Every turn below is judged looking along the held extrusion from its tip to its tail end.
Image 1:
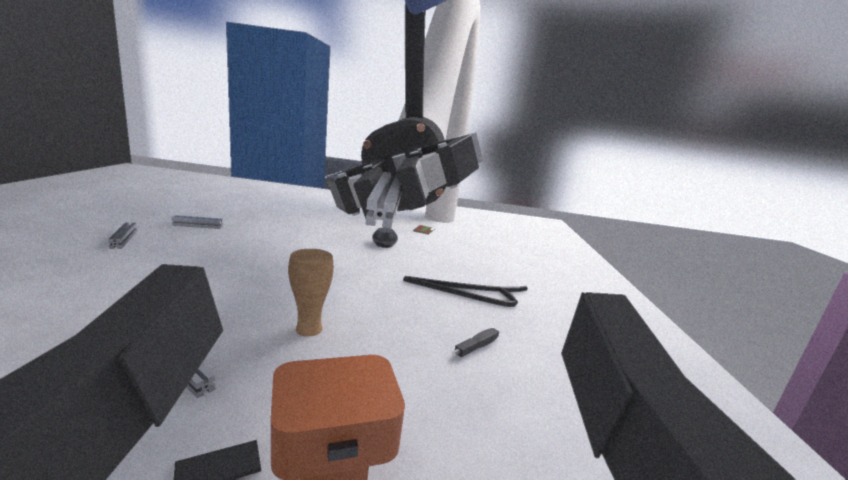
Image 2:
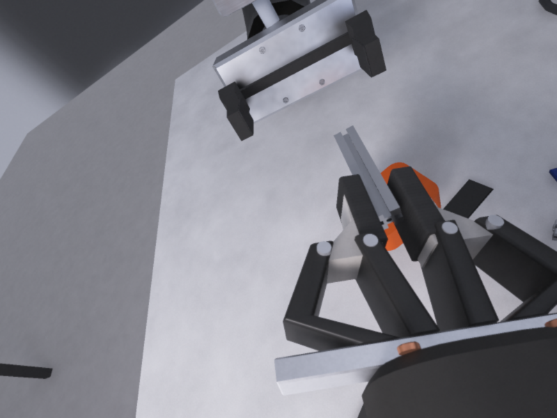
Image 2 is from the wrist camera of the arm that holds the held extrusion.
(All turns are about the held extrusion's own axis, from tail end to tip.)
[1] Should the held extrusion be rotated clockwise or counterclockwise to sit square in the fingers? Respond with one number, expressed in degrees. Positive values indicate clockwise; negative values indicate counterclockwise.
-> -24

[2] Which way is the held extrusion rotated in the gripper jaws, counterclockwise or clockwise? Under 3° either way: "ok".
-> clockwise
